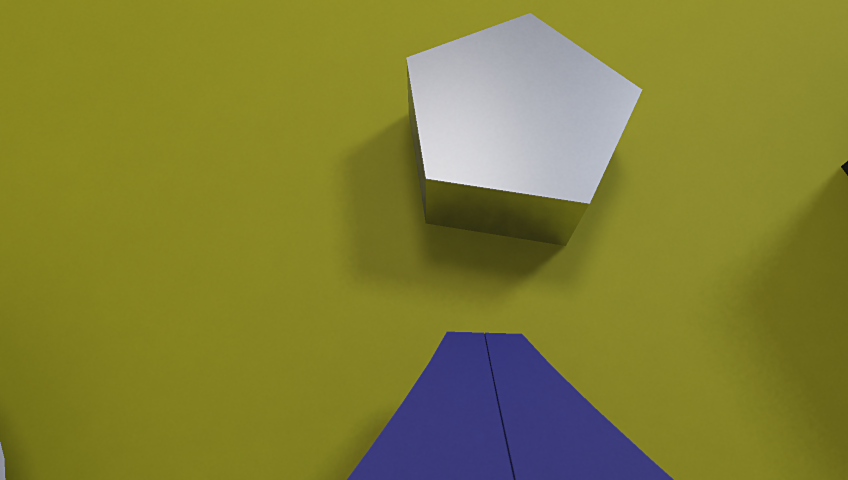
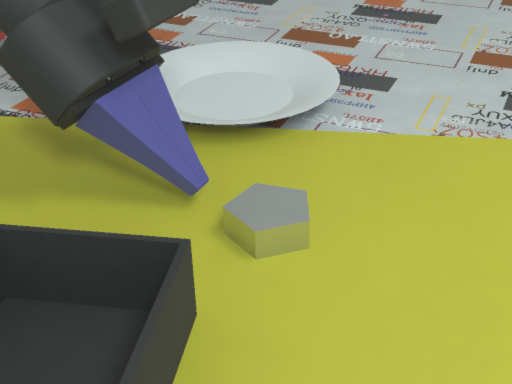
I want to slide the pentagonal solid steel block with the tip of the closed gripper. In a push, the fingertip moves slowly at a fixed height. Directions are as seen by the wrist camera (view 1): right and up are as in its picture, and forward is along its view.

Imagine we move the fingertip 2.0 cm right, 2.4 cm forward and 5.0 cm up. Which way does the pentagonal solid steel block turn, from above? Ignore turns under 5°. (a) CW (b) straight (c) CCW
c

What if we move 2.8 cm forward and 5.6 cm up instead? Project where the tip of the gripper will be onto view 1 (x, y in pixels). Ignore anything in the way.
(469, 88)
